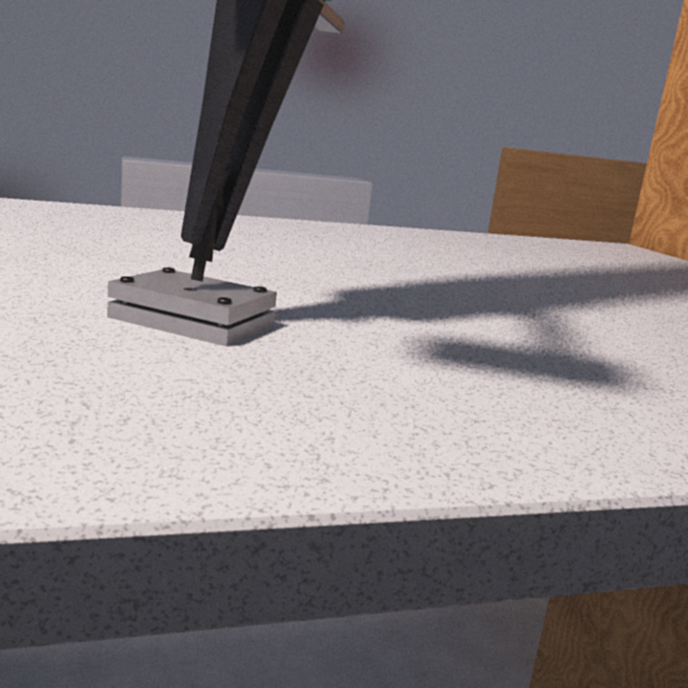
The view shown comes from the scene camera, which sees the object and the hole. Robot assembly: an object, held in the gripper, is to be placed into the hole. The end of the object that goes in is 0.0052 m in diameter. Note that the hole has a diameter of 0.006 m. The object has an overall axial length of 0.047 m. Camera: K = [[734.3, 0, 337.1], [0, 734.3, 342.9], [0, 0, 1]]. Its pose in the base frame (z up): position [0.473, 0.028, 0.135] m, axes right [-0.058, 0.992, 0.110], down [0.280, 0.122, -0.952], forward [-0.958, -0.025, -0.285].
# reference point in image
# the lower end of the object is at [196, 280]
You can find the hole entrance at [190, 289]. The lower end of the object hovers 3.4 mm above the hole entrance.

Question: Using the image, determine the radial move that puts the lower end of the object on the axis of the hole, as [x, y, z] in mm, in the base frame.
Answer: [2.8, -1.6, 0.0]
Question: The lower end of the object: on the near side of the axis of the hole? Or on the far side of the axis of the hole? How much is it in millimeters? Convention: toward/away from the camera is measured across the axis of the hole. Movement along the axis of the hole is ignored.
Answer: 2.3 mm to the far side
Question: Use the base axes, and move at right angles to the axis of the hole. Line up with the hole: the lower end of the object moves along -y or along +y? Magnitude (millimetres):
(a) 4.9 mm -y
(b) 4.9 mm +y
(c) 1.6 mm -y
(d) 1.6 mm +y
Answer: c
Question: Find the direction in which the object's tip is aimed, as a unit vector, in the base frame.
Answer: [0.24, -0.08, -0.97]
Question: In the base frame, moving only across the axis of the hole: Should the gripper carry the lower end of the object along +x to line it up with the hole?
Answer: yes
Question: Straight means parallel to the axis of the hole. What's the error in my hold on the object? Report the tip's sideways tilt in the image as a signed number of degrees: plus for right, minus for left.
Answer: -8°
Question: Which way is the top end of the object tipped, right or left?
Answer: It's tipped right.
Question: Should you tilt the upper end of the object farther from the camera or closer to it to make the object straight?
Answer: closer
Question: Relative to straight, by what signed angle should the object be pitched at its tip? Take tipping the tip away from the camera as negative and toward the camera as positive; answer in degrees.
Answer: -13°
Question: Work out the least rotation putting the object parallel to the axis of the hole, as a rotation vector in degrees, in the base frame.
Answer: [5, 14, 0]
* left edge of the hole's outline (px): [183, 288]
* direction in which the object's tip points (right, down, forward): [-0.20, 0.98, 0.05]
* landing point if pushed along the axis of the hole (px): [196, 288]
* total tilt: 15 degrees
